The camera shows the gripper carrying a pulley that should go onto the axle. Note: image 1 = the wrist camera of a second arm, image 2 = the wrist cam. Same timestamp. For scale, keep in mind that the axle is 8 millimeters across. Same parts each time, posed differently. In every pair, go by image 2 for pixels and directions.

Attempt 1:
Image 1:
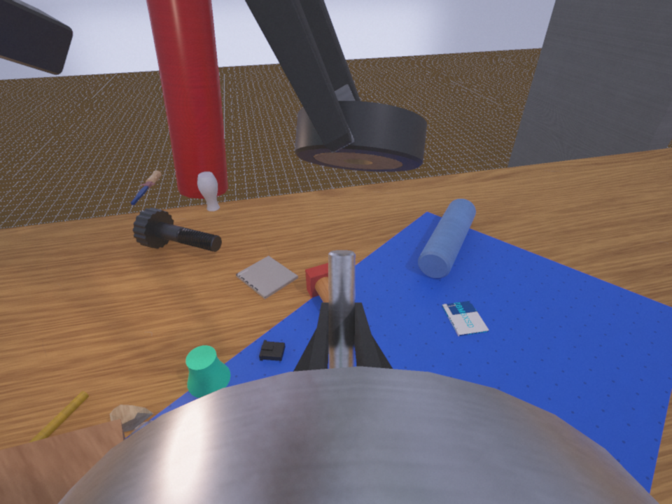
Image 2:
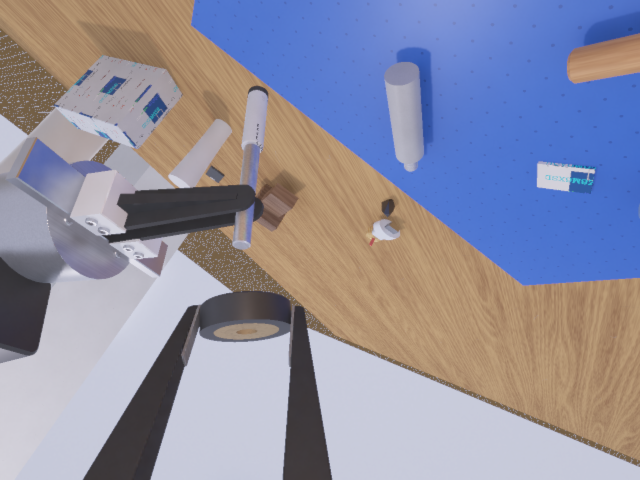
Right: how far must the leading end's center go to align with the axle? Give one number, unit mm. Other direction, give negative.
-5
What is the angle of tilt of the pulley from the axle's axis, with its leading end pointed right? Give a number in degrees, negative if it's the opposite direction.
-7
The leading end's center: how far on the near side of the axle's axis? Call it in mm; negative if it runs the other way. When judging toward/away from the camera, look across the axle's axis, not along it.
-3

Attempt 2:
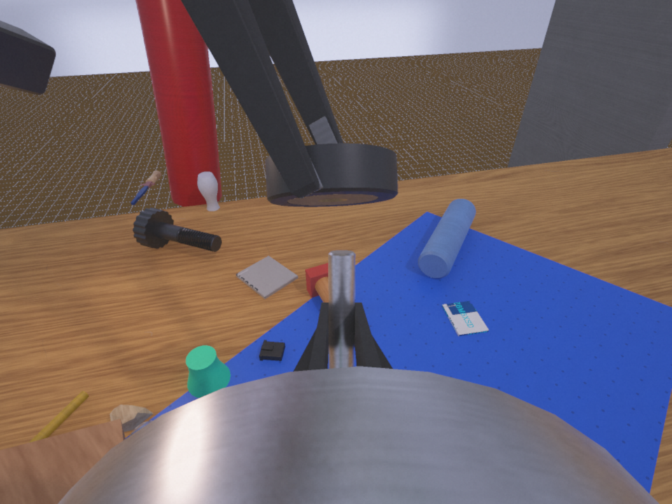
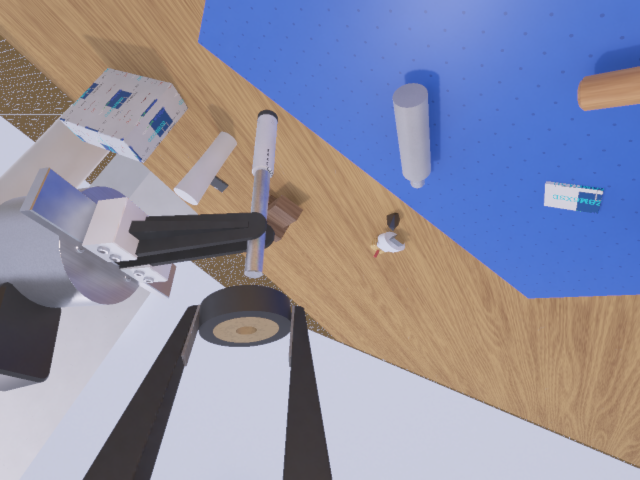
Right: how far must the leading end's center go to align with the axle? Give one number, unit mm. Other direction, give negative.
2
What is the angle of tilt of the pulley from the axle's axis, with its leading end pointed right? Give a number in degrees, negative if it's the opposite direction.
-6
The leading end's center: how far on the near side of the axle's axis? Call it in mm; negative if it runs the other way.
2

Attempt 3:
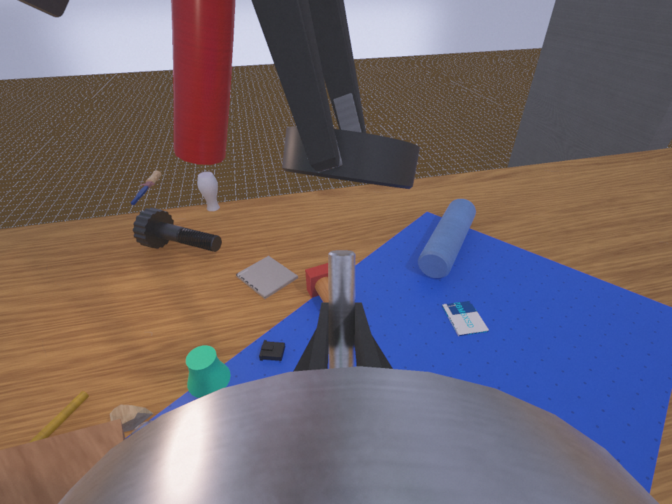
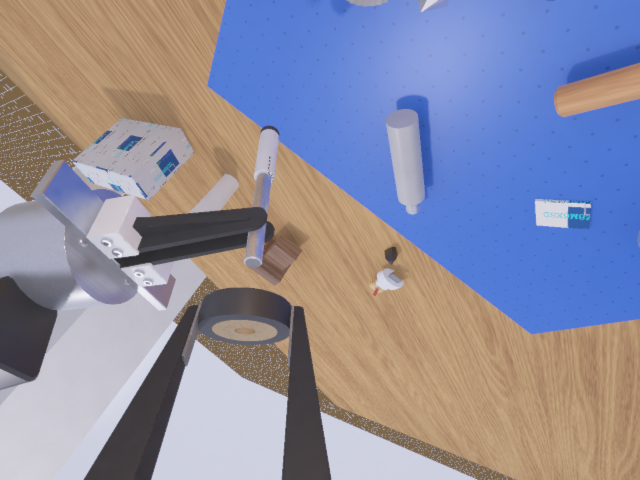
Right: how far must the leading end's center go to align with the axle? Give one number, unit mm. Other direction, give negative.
0
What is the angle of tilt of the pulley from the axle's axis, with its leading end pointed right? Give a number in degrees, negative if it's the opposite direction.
-1
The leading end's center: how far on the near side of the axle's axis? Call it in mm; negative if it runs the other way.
-1

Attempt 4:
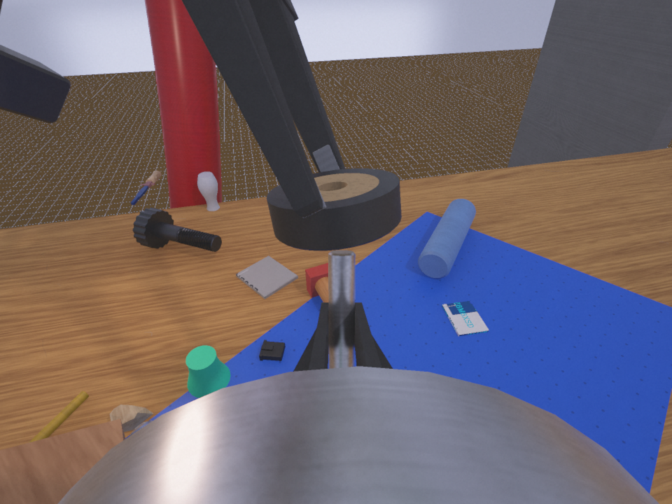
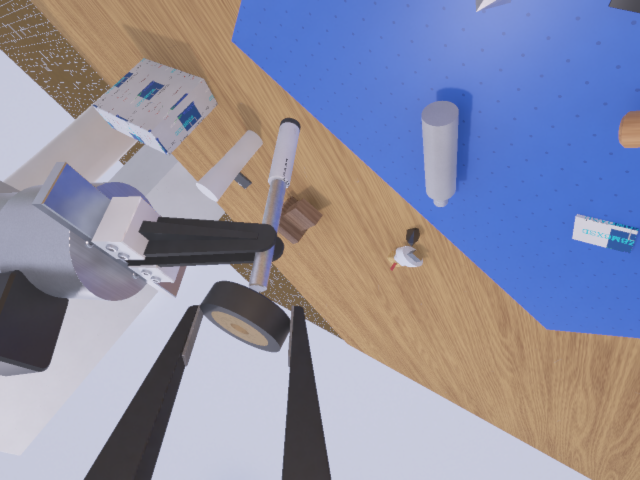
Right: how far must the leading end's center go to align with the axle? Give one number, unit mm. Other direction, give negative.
0
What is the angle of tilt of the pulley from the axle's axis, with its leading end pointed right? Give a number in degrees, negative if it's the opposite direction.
18
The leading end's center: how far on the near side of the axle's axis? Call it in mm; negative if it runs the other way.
1

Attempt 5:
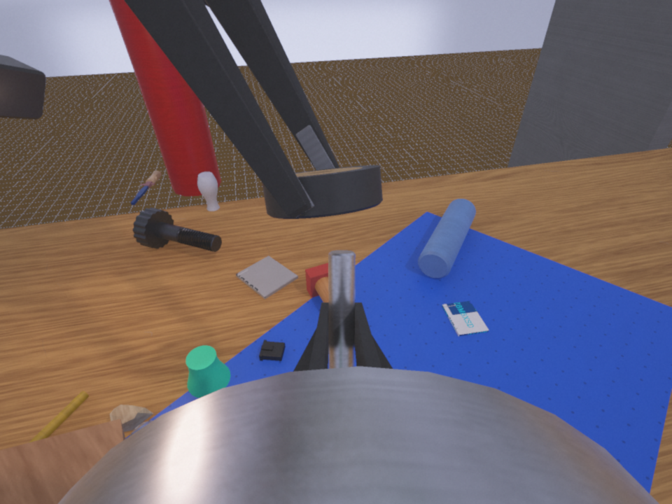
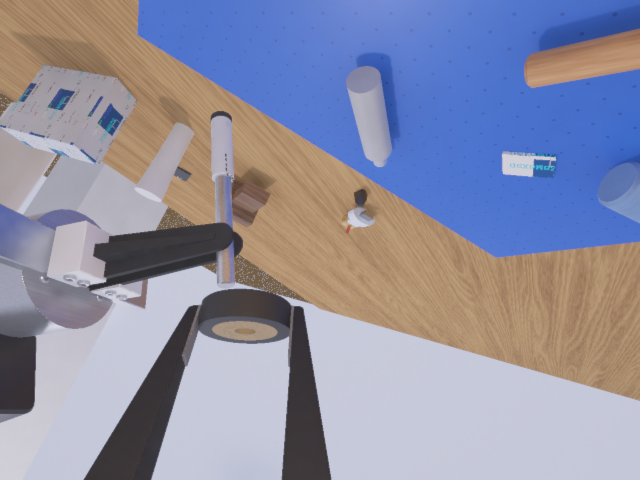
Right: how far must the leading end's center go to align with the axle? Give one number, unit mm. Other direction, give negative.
-9
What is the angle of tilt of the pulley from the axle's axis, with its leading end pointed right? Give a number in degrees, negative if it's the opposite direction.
8
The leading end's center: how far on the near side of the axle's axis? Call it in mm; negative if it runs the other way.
10

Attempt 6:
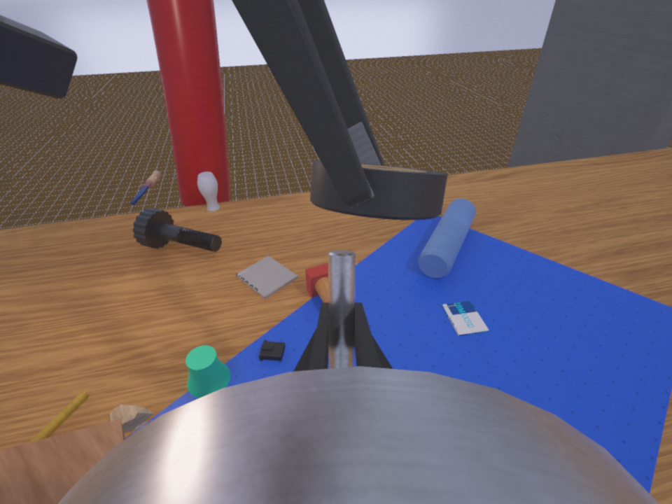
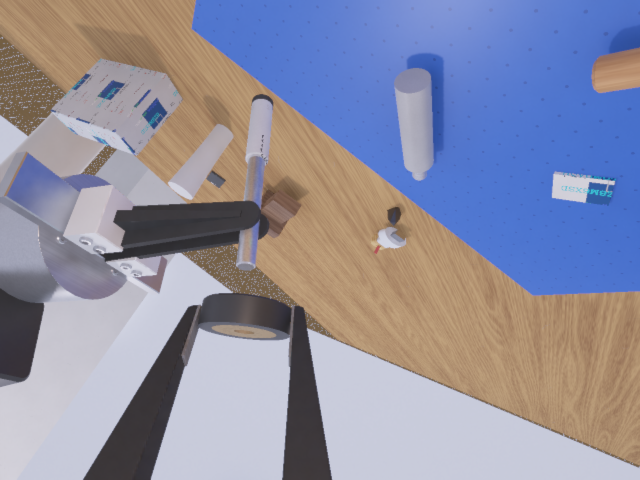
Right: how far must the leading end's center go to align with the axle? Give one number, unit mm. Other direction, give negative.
-3
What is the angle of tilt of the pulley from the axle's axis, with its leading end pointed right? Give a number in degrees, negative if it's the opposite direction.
4
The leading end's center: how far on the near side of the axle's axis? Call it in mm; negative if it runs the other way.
-9
